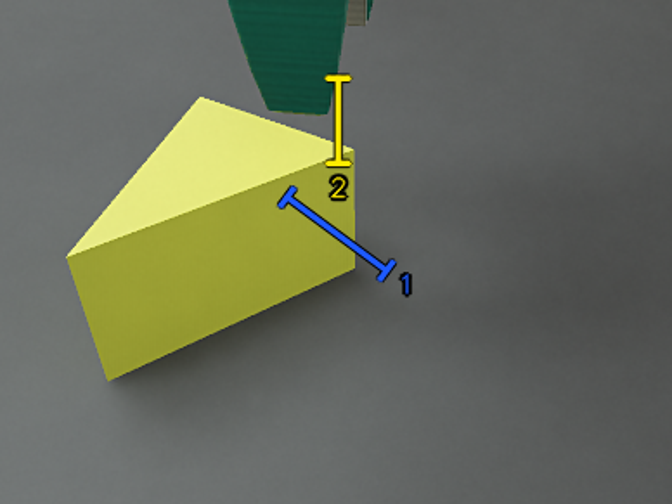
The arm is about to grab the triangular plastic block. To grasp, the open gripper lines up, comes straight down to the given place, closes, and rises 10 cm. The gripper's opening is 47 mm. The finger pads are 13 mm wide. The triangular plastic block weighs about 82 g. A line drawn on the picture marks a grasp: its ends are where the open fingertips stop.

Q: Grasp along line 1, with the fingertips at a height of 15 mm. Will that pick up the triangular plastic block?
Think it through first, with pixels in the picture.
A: Open fingertips: (287, 197) and (386, 270)
Way in: a finger hits the triangular plastic block at (261, 125).
Answer: No.
